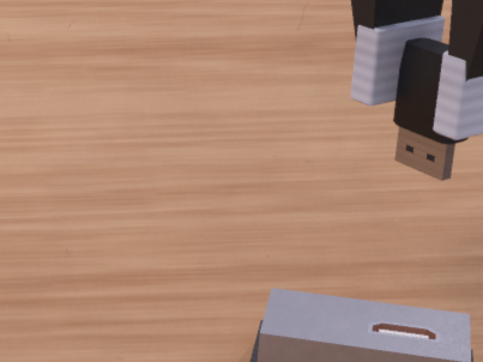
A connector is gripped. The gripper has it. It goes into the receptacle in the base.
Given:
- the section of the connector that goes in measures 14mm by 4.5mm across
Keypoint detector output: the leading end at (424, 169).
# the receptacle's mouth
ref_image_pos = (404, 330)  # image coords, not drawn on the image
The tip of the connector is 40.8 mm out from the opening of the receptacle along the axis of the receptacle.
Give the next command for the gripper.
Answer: Roll the connector 42 degrees counterclockwise, as seen from its tail end. Then guide it straight in.
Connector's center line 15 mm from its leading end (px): (433, 105)
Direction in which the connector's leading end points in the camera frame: [-0.01, 0.92, 0.38]
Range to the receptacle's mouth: 34.3 cm
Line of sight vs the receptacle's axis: 63 degrees
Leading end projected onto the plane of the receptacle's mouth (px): (403, 330)
